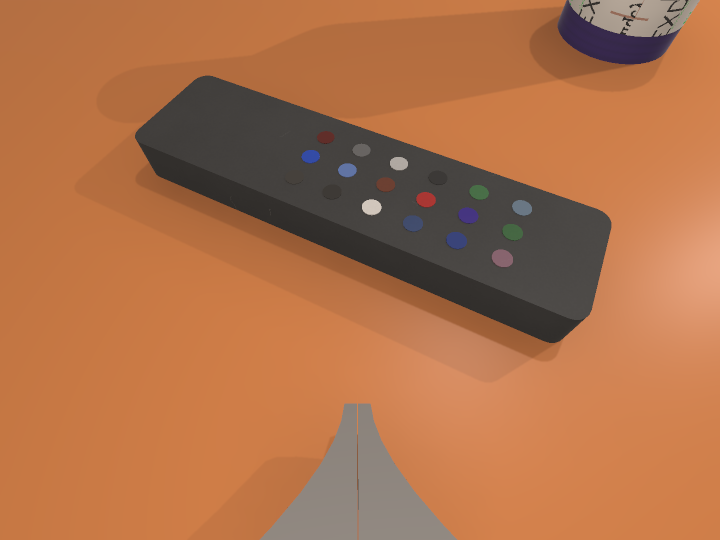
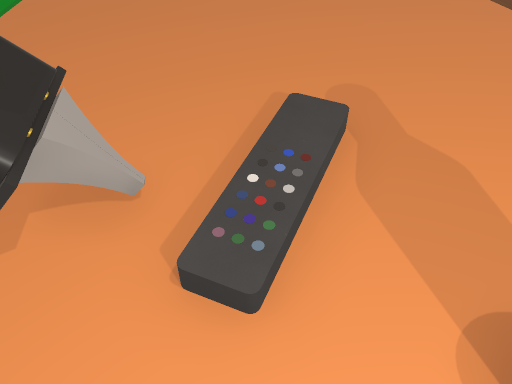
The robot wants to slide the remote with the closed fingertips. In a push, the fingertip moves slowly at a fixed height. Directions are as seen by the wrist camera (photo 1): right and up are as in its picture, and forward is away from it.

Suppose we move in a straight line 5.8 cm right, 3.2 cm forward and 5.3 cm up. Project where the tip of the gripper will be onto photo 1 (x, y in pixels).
[518, 243]

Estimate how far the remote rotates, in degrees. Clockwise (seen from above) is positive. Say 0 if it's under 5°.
-17

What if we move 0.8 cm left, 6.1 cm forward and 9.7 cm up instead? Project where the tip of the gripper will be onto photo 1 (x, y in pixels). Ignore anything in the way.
[340, 145]

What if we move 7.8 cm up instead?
[357, 147]

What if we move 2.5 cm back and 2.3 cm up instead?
[356, 361]

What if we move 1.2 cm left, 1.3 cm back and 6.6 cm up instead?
[311, 180]
